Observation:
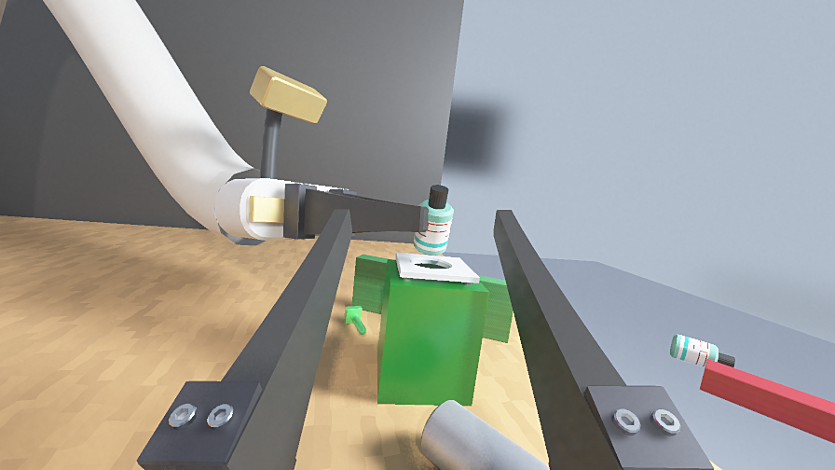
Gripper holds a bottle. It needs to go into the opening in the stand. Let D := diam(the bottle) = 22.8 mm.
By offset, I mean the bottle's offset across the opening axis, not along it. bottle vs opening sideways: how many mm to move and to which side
2.4 mm, right
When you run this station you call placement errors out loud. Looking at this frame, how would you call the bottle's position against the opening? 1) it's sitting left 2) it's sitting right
1
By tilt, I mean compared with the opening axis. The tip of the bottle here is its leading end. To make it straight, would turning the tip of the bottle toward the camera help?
Yes
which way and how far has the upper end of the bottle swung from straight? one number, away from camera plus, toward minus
-21°
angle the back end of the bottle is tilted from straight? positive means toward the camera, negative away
+21°
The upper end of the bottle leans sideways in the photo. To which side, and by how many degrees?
Right, 2°
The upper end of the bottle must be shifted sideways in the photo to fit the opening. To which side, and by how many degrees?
Left, 2°
